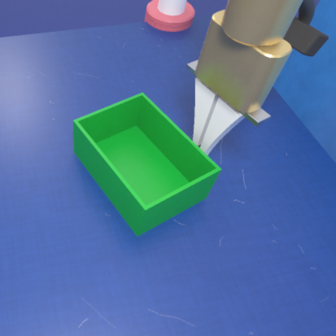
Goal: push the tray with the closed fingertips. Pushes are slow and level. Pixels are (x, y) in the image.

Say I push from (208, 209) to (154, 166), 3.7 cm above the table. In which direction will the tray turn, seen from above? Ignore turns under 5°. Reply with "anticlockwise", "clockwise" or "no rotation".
no rotation

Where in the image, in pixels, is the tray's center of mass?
(139, 163)
